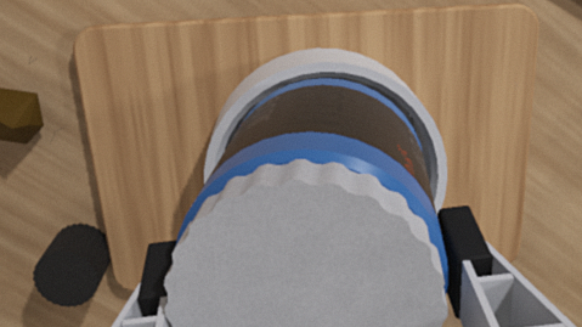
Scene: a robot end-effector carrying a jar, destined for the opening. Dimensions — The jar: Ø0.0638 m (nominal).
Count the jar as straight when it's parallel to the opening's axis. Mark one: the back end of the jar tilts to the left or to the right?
left

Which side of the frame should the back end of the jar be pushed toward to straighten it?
Right

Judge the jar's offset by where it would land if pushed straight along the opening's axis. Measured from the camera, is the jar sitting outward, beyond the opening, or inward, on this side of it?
Inward

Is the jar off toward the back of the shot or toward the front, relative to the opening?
Toward the front
